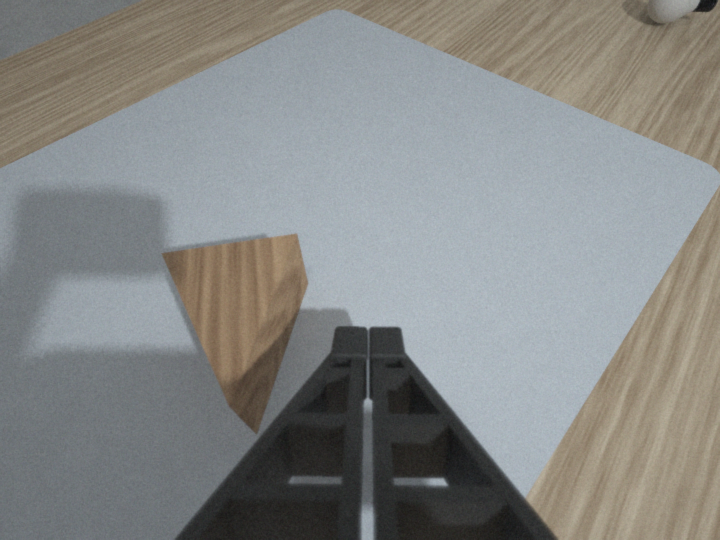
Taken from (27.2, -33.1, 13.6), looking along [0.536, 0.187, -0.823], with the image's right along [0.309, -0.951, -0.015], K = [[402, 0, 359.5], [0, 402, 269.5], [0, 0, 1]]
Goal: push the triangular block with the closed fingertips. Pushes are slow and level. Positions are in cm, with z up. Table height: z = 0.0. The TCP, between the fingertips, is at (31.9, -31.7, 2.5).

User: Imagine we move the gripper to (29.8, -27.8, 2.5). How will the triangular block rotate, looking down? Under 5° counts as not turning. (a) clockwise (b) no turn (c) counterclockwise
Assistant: a

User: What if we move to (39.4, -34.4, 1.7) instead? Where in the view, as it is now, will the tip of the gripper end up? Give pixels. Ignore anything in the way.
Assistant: (488, 206)

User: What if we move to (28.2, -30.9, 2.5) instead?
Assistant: (295, 469)
